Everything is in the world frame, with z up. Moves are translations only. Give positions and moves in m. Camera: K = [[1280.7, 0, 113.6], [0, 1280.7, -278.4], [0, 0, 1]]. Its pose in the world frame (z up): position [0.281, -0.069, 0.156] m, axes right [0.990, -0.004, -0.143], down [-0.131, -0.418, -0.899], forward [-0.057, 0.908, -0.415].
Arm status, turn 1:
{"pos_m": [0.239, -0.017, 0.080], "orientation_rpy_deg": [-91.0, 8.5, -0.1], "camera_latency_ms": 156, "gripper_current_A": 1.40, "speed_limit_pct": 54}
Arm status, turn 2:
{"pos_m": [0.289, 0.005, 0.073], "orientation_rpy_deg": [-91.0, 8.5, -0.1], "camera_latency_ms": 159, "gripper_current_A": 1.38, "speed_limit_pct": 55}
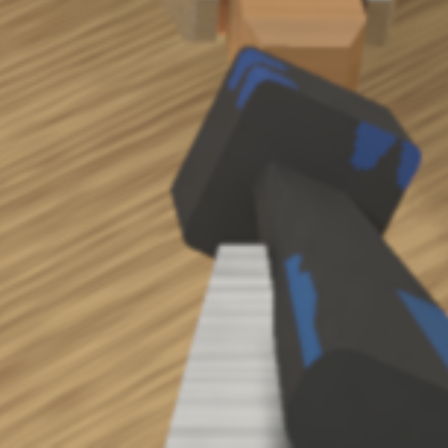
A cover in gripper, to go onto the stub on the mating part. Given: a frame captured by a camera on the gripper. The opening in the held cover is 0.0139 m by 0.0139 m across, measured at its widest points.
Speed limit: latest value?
55%
